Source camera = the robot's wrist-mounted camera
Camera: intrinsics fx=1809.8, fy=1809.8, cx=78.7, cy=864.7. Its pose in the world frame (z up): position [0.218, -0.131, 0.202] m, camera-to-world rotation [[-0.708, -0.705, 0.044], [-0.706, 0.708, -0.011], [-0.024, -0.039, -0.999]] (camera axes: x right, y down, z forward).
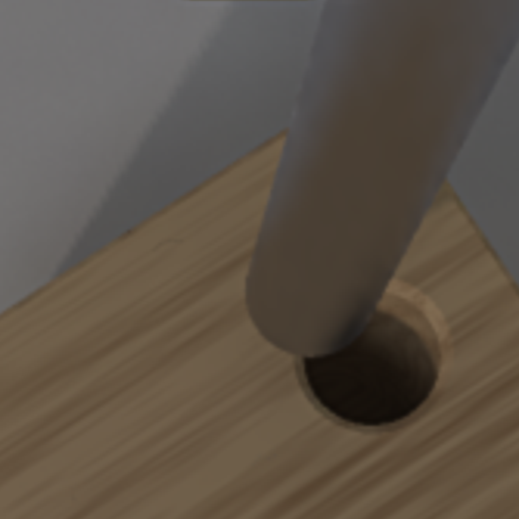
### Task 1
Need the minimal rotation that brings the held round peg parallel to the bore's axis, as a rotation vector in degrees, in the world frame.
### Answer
[1, 3, 0]
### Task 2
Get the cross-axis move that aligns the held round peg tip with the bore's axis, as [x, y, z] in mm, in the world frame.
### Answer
[-6.6, -2.6, 0.0]
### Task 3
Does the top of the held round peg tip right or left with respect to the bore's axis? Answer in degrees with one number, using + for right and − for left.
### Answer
2
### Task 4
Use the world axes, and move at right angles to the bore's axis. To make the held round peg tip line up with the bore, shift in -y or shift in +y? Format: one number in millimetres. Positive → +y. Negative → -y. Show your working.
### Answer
Move right ≈ 7.1 mm, along [-0.91, -0.42, 0.00]
Move away from the camera ≈ -0.4 mm, along [0.42, -0.91, 0.00]
y: 7.1 × -0.42 + -0.4 × -0.91 = -2.6 mm
=> -2.6
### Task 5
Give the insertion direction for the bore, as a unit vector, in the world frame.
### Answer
[0.00, 0.00, -1.00]
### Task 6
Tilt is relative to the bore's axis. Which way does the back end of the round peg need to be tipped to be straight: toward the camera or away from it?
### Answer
The back end needs to be tipped away from the camera.
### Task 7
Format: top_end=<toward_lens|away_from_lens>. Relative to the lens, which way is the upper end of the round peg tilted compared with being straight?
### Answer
top_end=toward_lens
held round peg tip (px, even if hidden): (308, 296)
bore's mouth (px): (373, 354)
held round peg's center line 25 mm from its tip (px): (352, 186)
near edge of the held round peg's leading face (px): (291, 342)
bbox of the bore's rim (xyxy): [304, 286, 442, 422]
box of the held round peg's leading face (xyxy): [259, 247, 357, 344]
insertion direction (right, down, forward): [0.02, 0.04, 1.00]
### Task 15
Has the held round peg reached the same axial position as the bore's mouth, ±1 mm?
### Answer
no
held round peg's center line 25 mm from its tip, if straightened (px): (344, 172)
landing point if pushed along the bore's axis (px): (300, 324)
